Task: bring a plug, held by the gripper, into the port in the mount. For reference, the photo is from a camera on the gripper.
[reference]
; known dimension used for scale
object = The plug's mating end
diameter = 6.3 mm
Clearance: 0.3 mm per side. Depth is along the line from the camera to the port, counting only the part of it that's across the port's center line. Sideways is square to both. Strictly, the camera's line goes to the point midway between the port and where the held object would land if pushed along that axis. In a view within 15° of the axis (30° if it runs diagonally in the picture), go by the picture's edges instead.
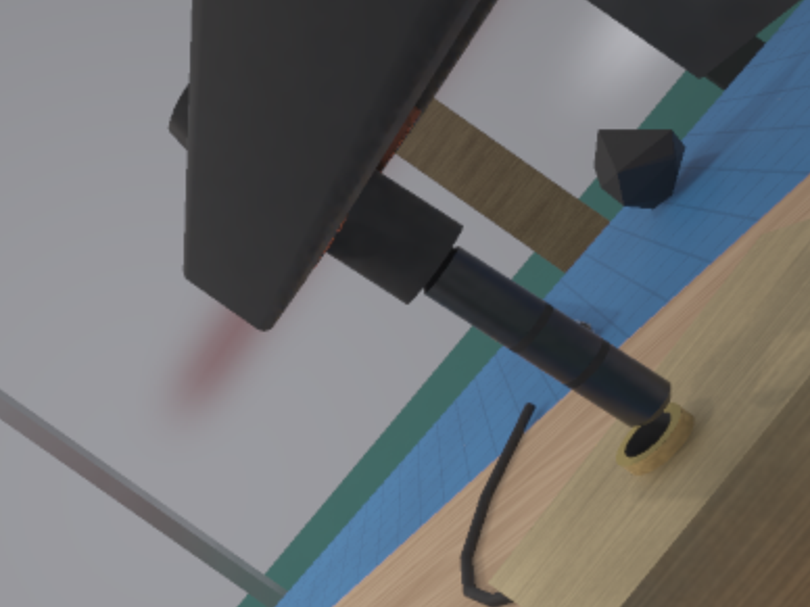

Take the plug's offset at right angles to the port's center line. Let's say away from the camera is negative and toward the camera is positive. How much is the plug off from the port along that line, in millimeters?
+7.1 mm

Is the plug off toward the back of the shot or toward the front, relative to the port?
Toward the front

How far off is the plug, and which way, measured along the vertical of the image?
2.9 mm toward the top

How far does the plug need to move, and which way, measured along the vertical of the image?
2.9 mm toward the bottom

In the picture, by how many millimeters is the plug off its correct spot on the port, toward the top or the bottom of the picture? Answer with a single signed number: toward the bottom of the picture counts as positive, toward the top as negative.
-2.9 mm

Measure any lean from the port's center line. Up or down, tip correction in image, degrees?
Down 2.1°
